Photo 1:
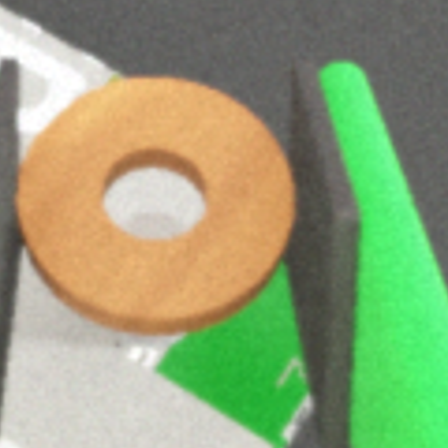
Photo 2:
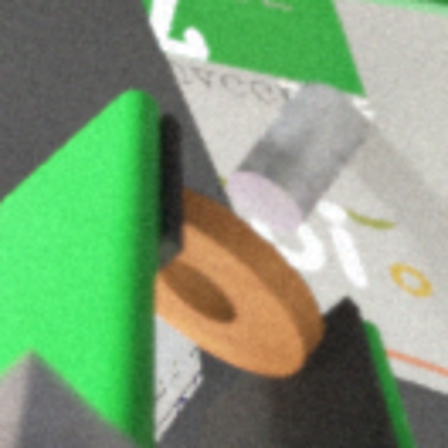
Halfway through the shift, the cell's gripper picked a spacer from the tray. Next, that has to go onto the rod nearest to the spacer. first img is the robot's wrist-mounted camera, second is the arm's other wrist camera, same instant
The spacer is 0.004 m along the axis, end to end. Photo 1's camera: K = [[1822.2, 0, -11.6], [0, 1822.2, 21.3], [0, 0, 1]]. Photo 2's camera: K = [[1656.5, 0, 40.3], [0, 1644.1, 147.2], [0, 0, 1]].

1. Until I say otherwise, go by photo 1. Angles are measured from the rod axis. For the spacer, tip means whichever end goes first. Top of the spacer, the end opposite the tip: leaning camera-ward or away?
Away
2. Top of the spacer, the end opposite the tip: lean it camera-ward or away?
Camera-ward
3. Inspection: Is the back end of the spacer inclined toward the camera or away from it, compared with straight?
The back end is inclined 3° away from the camera.
